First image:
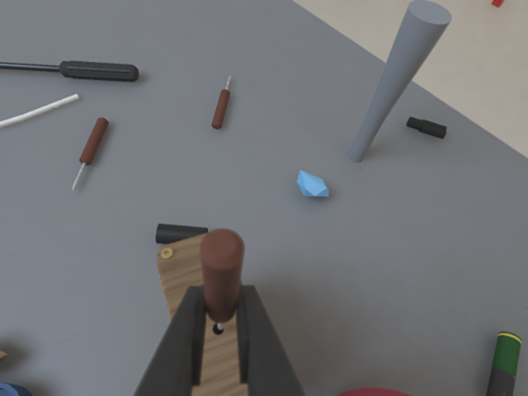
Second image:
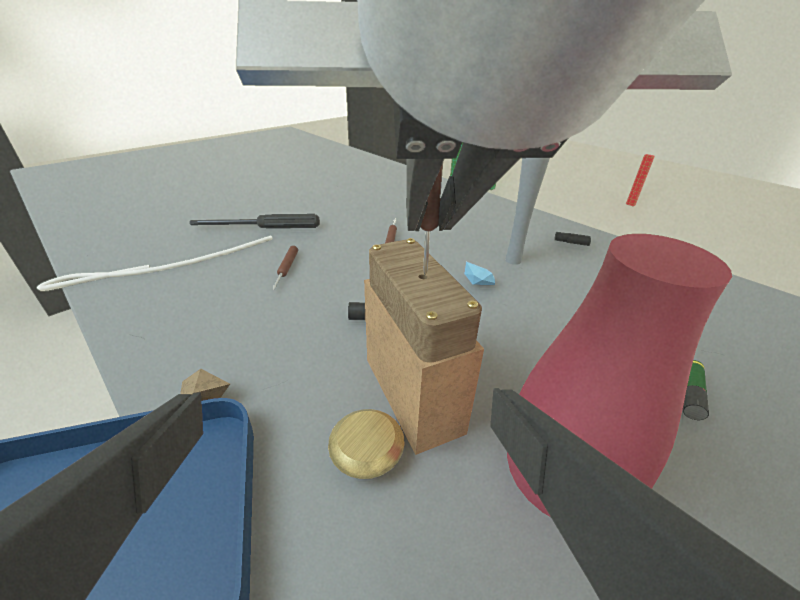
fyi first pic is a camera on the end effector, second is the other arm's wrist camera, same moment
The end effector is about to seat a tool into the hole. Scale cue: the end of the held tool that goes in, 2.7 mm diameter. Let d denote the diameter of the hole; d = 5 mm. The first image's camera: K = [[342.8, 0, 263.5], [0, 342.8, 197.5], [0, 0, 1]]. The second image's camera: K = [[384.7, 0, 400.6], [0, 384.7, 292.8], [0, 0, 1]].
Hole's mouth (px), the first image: (218,328)
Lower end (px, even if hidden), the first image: (221,328)
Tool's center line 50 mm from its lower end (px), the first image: (221,291)
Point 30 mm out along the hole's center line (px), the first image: (218,309)
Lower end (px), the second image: (425,275)
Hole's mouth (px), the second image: (423,276)
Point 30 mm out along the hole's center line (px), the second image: (426,228)
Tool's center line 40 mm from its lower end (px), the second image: (429,208)
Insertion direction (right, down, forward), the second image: [-0.02, 0.82, 0.58]
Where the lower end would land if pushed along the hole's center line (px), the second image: (424,276)
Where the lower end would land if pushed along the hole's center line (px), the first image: (221,328)
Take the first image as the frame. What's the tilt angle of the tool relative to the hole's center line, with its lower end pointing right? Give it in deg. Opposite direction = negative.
0.3
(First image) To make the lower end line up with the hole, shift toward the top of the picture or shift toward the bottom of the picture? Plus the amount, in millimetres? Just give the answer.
0 mm
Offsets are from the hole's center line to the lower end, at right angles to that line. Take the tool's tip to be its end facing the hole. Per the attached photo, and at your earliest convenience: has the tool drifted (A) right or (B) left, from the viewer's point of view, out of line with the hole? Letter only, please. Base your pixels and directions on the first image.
A
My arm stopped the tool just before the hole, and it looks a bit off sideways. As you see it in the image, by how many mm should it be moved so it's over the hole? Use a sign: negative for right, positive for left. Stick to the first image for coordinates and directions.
+1 mm
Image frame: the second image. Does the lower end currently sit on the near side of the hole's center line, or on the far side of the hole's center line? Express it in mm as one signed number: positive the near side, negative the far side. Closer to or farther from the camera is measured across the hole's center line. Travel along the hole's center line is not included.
0
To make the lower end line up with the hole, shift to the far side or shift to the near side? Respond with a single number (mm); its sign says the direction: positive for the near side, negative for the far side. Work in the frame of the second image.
0
